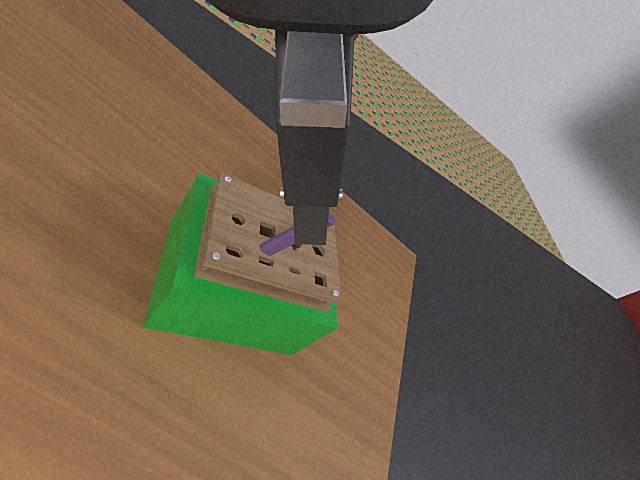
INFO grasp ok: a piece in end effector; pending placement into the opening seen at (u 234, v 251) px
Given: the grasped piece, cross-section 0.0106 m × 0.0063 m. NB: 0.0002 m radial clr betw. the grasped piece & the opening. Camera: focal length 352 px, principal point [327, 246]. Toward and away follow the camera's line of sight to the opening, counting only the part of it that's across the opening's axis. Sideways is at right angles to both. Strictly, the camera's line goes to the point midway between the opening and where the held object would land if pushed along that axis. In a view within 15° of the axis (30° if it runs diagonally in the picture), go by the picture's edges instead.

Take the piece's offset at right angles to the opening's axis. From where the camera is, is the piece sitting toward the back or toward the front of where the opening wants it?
back

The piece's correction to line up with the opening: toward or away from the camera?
Toward

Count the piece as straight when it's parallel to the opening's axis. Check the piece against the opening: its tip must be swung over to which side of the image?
Right

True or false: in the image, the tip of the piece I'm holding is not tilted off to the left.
False

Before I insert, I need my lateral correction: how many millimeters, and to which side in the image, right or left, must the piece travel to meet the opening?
13.5 mm, left

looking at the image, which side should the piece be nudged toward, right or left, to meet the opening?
left
